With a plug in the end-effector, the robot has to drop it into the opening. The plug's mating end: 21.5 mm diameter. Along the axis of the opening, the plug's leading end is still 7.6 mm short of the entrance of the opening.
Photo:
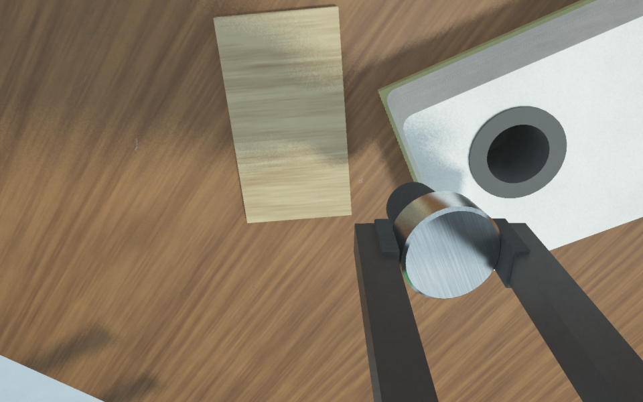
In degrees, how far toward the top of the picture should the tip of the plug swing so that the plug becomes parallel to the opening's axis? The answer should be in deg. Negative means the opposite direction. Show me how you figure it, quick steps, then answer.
Tip at (410, 205)
30 mm back along its center line: (443, 244)
If it were straight, that would be at (428, 248)
The difference has a component of 3.6 px toward the top of the picture
At about 2.93 px/mm, that's 3.6 / 2.93 = 1.2 mm
Its back end leans asin(1.2 / 30) = 2° that way, so its tip points toward the bottom of the picture
Answer: 2
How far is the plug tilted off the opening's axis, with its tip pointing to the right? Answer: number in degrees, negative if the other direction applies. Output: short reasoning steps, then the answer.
Tip at (410, 205)
30 mm back along its center line: (443, 244)
If it were straight, that would be at (428, 248)
The difference has a component of 14.4 px to the right
At about 3.34 px/mm, that's 14.4 / 3.34 = 4.3 mm
Its back end leans asin(4.3 / 30) = 8° that way, so its tip points to the left
Answer: -8
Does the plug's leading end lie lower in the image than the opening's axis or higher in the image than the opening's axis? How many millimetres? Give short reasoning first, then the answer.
Tip at (410, 205), opening at (518, 154)
Gap along the axis ≈ 7.6 mm
Pushed straight in, it lands at (407, 197)
Its miss has a component of 42.6 px toward the bottom of the picture
Scale that way ≈ 2.58 px/mm
Offset = 42.6 / 2.58 = 16.5 mm
Answer: lower, 16.5 mm
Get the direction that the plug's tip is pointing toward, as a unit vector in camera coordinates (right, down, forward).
[-0.15, -0.37, 0.92]
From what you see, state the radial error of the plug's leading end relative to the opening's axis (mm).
41.8 mm
